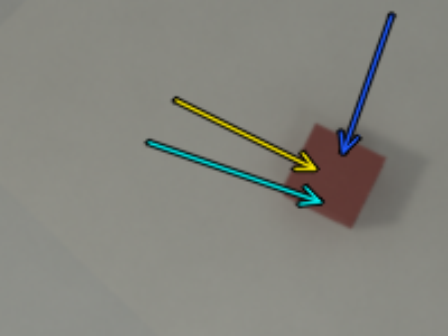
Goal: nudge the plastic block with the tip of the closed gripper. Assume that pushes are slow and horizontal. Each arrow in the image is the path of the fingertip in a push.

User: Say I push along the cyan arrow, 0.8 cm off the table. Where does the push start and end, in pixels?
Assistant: From (148, 142) to (319, 201)

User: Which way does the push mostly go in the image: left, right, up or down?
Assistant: right

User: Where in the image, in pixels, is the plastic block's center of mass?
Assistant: (333, 177)

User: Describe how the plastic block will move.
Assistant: It slides, and turns counterclockwise by about 35° (seen from above).
